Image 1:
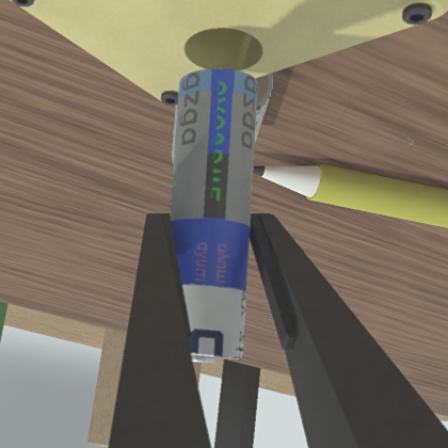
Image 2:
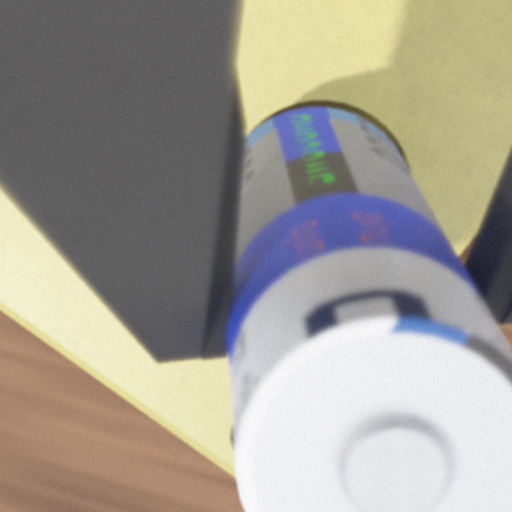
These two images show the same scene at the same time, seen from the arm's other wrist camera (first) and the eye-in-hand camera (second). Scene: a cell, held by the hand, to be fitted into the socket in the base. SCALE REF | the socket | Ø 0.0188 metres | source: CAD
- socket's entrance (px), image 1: (223, 51)
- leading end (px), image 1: (218, 82)
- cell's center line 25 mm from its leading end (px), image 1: (211, 184)
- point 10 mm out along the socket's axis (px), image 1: (218, 87)
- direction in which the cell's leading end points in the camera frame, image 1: [0.09, -0.99, 0.13]
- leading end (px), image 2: (313, 199)
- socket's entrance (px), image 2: (318, 192)
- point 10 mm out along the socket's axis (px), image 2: (315, 200)
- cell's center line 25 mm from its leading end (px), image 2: (335, 272)
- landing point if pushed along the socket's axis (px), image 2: (316, 191)
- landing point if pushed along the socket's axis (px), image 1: (222, 50)

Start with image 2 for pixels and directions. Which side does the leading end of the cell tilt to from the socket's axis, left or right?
left

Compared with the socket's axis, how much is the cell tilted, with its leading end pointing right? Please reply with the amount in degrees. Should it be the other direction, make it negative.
-6

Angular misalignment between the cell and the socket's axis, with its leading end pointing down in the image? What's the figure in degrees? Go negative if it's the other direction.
-9

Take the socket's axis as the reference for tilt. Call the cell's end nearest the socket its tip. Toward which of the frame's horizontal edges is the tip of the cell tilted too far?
Toward the top edge
